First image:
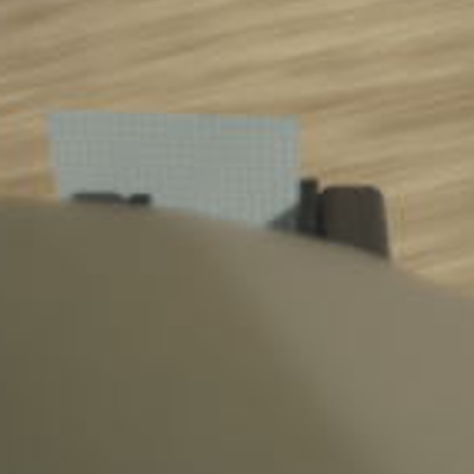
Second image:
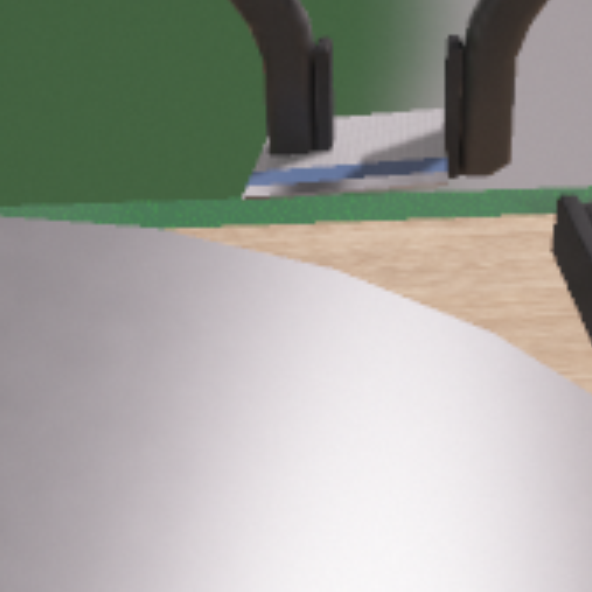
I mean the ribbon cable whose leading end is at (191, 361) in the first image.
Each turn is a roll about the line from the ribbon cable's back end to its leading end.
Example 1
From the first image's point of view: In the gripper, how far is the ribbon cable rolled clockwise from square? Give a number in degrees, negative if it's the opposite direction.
5
